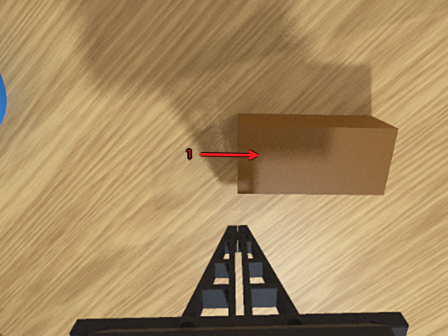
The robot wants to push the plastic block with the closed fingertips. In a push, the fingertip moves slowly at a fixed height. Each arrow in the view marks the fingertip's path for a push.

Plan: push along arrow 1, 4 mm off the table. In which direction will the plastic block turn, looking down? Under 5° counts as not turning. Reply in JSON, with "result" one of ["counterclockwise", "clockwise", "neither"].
{"result": "neither"}
